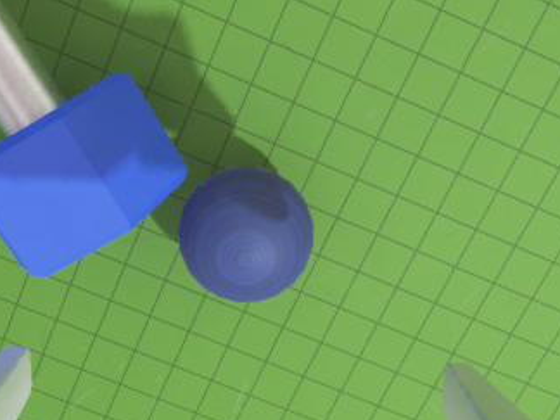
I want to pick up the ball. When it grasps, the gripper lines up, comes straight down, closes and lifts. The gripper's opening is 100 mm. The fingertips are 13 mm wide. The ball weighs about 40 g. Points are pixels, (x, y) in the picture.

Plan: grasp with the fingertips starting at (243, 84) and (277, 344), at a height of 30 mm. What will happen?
It's held firmly, and lifts cleanly.
